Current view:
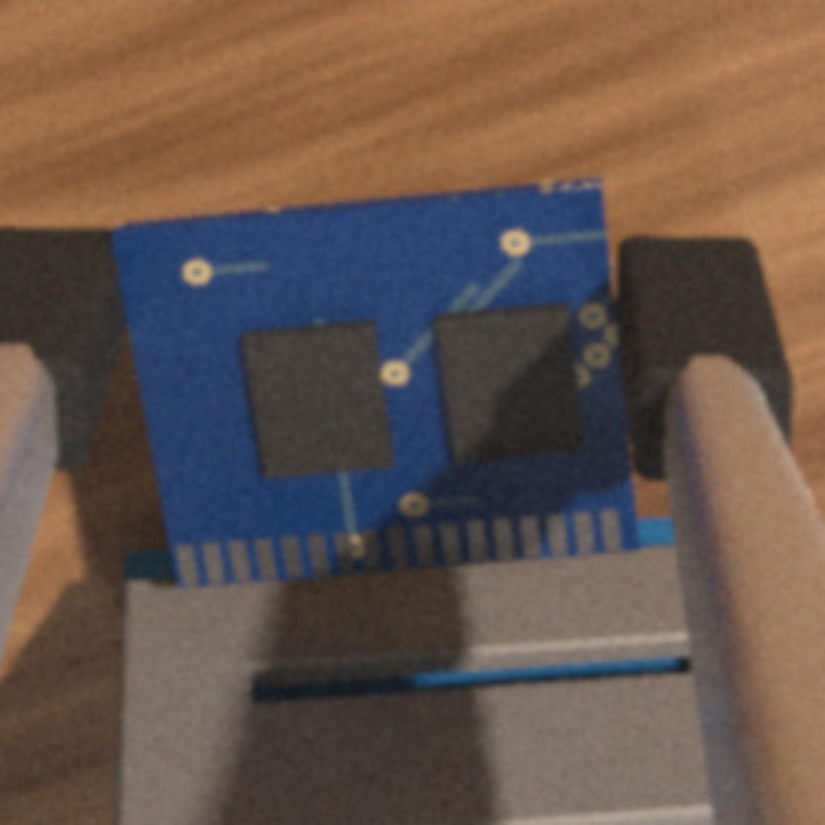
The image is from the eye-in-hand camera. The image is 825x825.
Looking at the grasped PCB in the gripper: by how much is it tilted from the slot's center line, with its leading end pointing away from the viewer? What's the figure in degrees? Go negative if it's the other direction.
-2

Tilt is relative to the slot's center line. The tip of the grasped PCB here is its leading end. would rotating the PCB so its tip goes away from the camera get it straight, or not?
yes

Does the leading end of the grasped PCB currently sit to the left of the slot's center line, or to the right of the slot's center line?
left

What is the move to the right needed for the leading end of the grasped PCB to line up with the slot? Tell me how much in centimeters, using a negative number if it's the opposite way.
0.69

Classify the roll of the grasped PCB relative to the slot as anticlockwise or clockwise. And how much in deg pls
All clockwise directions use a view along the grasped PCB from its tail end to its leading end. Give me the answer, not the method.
7° clockwise

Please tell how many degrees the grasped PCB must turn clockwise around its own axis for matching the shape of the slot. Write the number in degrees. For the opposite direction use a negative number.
-7

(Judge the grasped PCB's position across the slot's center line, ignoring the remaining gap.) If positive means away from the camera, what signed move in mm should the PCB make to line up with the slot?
-4.7 mm

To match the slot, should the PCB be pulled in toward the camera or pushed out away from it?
Pulled in

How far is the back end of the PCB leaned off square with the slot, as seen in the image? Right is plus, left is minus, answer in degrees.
-7°

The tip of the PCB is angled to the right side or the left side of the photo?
It is angled to the right side.

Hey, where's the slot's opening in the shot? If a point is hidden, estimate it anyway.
(498, 665)

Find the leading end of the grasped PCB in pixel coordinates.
(407, 564)

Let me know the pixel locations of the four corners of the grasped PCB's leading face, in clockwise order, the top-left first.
(181, 576), (638, 539), (640, 552), (178, 590)

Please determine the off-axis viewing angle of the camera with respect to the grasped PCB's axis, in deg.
52

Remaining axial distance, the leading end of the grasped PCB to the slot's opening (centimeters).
0.51 cm

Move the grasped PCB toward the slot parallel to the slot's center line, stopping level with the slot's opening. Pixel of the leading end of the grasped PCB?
(407, 618)

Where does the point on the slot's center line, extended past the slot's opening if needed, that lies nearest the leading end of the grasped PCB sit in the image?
(499, 611)

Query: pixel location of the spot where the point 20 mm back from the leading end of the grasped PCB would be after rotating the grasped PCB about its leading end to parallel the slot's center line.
(408, 340)
